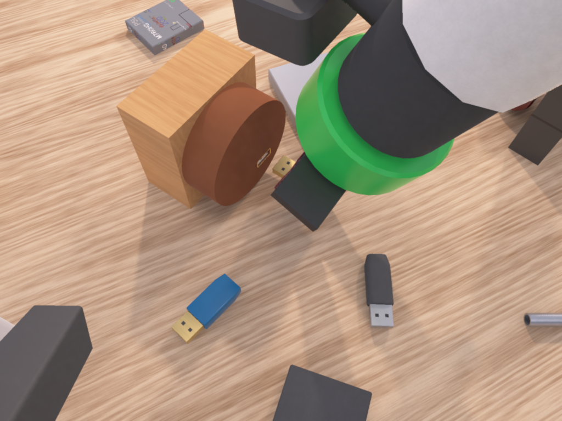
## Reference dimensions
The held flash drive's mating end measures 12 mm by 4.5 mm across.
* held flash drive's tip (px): [277, 163]
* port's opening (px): [263, 157]
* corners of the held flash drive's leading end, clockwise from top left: [283, 154], [283, 158], [272, 172], [272, 168]
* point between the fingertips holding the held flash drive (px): [301, 179]
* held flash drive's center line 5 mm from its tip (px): [284, 167]
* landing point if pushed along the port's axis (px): [265, 156]
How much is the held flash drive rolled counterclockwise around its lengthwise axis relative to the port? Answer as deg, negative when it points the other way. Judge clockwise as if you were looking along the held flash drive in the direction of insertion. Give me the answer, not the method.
1
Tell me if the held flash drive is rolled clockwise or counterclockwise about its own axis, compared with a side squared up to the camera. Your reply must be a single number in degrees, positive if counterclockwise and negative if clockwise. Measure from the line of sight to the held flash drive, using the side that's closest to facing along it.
-29
